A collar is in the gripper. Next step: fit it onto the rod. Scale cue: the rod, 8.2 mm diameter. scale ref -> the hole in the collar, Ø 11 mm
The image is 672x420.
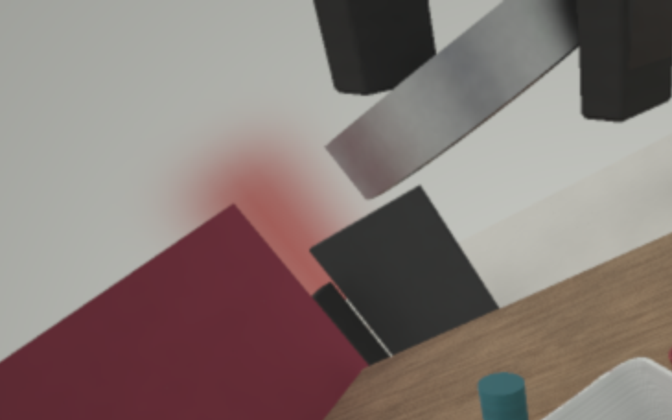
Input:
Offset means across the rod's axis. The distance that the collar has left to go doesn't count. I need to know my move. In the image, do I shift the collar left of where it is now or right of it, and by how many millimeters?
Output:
Left of it, 3.6 mm
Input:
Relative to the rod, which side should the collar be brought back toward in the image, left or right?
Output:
Left
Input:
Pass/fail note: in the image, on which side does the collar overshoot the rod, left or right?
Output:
Right
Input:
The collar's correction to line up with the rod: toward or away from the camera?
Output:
Toward
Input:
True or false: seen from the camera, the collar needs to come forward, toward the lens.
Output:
True
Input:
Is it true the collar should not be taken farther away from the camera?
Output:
Yes
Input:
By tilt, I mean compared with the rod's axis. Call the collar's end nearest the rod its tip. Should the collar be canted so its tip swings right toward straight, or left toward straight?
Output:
Left
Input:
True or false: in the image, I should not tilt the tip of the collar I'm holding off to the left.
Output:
False
